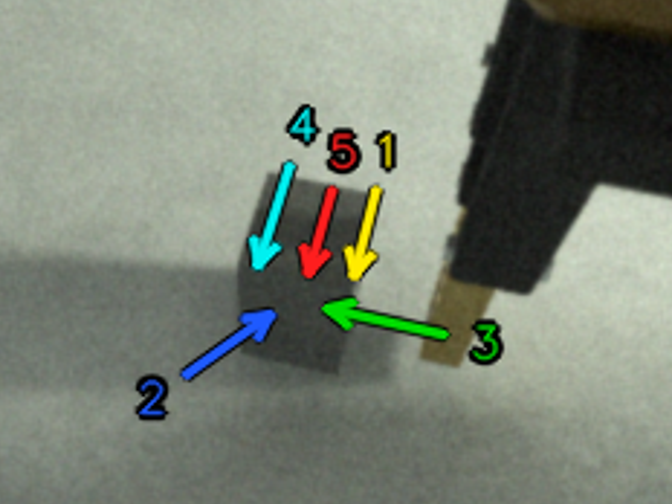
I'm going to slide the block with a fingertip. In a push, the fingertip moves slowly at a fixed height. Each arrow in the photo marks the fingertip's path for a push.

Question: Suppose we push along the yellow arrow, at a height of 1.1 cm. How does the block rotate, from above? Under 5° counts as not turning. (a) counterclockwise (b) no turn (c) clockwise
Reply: c
